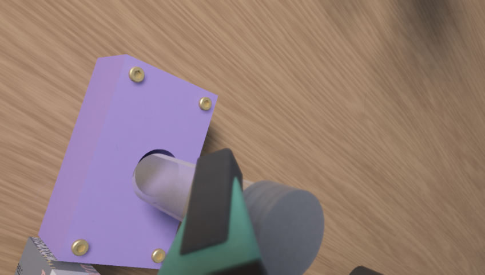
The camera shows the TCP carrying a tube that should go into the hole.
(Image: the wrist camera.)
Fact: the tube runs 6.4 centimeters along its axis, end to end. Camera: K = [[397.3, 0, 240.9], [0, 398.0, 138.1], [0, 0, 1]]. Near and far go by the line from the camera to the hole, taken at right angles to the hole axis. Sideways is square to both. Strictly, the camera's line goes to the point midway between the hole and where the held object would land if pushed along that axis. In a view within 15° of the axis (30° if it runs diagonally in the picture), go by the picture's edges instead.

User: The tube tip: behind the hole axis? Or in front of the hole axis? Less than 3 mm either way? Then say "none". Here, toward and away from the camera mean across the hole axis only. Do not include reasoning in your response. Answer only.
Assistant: In front

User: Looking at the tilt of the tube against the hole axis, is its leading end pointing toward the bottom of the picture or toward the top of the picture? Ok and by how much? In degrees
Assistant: 0°

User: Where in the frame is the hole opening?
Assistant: (157, 173)

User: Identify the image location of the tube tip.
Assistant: (154, 177)

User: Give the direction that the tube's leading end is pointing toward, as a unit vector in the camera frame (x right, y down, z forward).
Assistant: [-0.63, -0.12, 0.77]

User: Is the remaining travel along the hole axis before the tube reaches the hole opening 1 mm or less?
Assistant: No

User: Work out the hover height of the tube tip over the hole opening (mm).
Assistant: 20 mm

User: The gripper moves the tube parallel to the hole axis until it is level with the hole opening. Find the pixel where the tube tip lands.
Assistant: (129, 167)

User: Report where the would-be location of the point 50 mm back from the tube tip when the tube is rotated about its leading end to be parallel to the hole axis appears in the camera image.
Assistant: (251, 217)
